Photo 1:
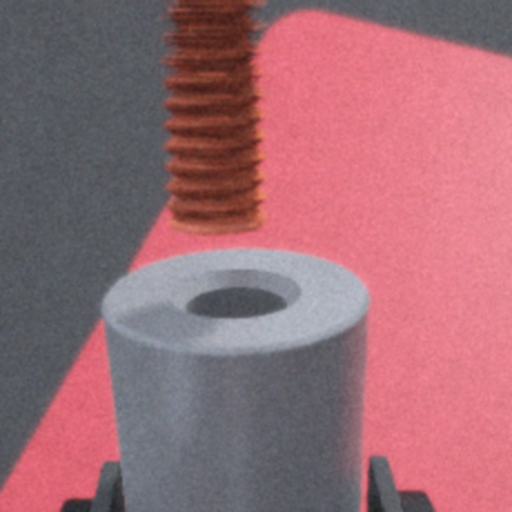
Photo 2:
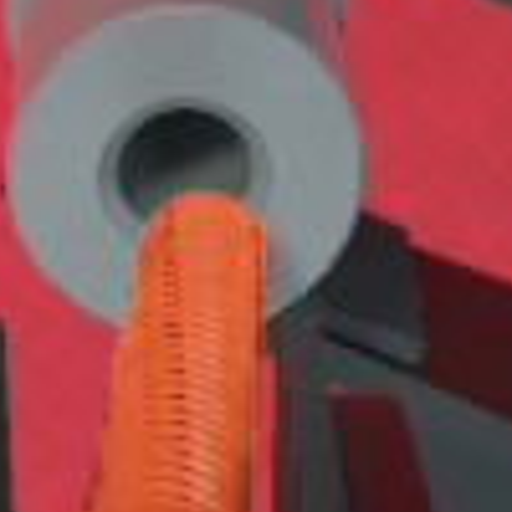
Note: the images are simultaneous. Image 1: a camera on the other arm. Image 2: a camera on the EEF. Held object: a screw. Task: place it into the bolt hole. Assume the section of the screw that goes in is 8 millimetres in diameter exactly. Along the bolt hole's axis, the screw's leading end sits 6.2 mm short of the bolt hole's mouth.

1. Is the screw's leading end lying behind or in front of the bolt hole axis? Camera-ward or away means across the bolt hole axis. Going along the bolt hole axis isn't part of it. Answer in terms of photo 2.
behind

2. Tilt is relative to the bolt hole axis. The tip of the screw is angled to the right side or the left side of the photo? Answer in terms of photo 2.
It is angled to the right side.

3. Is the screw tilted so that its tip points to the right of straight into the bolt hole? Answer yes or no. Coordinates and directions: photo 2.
yes

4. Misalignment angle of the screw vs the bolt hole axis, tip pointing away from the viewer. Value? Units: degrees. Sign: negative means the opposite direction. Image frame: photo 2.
+4
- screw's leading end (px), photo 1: [217, 225]
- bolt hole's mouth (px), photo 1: [235, 292]
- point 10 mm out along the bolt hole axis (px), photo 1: [231, 169]
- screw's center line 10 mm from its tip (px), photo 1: [214, 86]
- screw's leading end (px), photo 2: [203, 249]
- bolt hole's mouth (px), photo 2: [184, 180]
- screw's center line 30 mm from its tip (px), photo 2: [172, 479]
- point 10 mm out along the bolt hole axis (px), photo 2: [189, 249]
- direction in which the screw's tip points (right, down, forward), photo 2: [0.09, -0.48, 0.87]
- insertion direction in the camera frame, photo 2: [0.00, -0.53, 0.85]
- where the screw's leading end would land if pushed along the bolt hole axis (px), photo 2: [200, 206]
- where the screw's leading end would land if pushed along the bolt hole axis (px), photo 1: [220, 300]
